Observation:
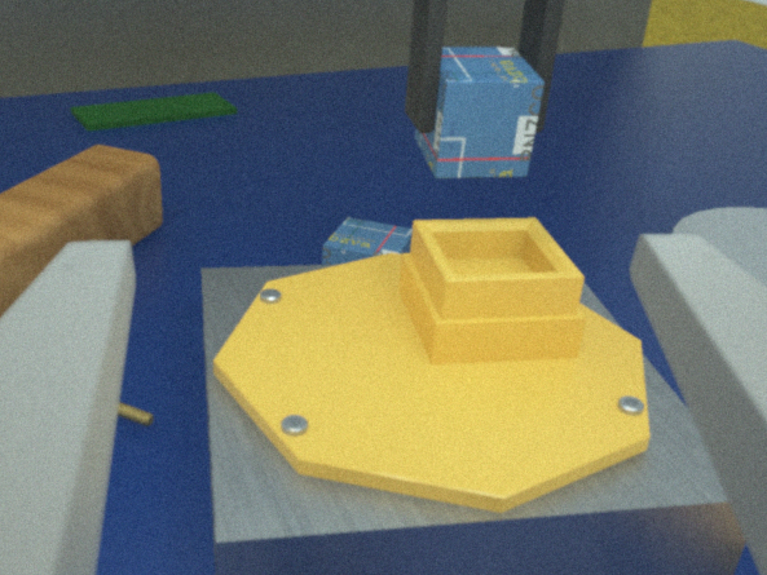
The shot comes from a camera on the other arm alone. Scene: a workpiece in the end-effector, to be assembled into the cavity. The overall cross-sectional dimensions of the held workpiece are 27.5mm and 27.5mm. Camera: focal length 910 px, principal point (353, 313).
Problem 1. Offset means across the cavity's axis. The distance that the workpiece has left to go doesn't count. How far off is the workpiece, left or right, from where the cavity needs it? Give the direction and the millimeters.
11 mm left

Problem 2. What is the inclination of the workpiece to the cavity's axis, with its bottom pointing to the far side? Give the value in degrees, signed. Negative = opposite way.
+5

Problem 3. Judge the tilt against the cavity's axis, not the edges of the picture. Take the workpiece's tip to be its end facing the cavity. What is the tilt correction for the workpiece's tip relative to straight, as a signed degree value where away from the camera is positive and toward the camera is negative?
-5°

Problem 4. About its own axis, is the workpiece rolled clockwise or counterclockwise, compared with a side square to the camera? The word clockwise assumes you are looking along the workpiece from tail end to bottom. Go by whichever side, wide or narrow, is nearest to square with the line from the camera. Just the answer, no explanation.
Counterclockwise

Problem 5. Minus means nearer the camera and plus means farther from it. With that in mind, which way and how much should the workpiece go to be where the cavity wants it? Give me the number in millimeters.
-26 mm

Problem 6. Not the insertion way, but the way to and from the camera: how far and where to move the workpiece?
26 mm closer to the camera

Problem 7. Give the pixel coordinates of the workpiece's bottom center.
(468, 157)

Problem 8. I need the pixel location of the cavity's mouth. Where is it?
(494, 246)

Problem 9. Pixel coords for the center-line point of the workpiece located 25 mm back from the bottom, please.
(480, 76)

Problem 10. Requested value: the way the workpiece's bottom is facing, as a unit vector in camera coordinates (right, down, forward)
[-0.06, 0.82, 0.57]

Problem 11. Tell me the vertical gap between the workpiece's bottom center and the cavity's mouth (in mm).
16 mm

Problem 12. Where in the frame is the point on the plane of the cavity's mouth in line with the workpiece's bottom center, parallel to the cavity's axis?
(462, 207)

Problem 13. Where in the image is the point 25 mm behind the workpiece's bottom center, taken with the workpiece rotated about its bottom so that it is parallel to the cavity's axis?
(479, 74)
